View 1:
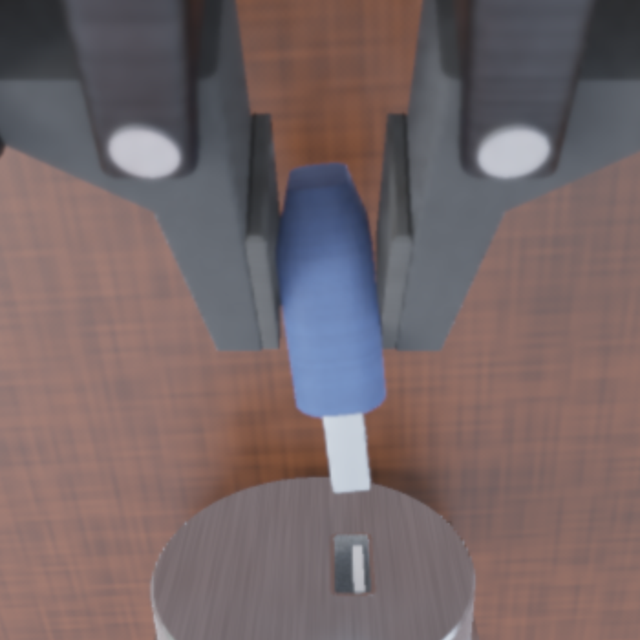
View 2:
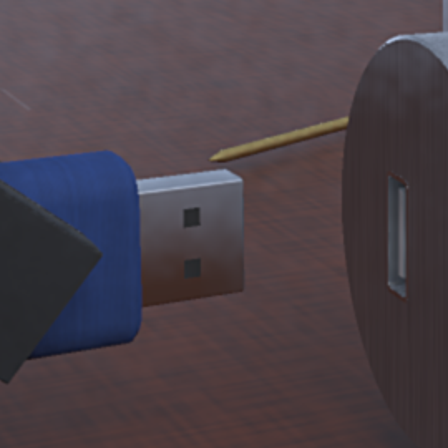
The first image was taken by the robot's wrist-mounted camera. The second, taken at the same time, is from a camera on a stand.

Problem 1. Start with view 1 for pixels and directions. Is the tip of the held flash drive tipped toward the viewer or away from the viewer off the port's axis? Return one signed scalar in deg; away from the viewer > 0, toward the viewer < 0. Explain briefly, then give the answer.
If it were straight, the held flash drive would be seen about 58° from end-on
It's seen about 57° from end-on
Its back end leans 58 - 57 = 1° toward the viewer, so its tip points away from the viewer
Answer: 1
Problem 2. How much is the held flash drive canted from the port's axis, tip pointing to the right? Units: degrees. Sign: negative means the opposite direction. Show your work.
Tip at (350, 465)
30 mm back along its center line: (323, 230)
If it were straight, that would be at (348, 228)
The difference has a component of 25.1 px to the left
At about 9.33 px/mm, that's 25.1 / 9.33 = 2.7 mm
Its back end leans asin(2.7 / 30) = 5° that way, so its tip points to the right
Answer: 5
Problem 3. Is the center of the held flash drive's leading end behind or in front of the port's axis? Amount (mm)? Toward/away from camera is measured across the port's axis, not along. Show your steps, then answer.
View 1: tip at (350, 465), port at (351, 562)
View 2: tip at (235, 230), port at (397, 236)
Let g be the gap along the axis, d the offset away from view 1's camera, and s the offset to the right in view 1
s ≈ -0.1 mm
In view 1 it looks 12.0 mm out along the axis: 0.77 g + 0.64 d = 12.0
In view 2 it looks -2.7 mm across the axis (down is positive): 0.95 d - 0.32 s = -2.7
Solving: g = 18.0 mm, d = -2.9 mm
Answer: 2.9 mm in front
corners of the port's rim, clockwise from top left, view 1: (334, 535), (367, 534), (371, 593), (334, 593)
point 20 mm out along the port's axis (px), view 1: (350, 439)
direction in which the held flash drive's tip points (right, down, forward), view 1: [0.11, 0.88, 0.47]
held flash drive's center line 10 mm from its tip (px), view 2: (142, 243)
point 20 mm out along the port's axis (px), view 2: (216, 258)
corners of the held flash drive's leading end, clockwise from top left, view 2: (226, 168), (244, 178), (245, 292), (227, 280)
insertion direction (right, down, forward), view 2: [0.89, -0.08, 0.45]
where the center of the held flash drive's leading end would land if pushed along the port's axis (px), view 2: (397, 211)
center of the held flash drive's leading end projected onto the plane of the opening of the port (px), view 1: (351, 576)
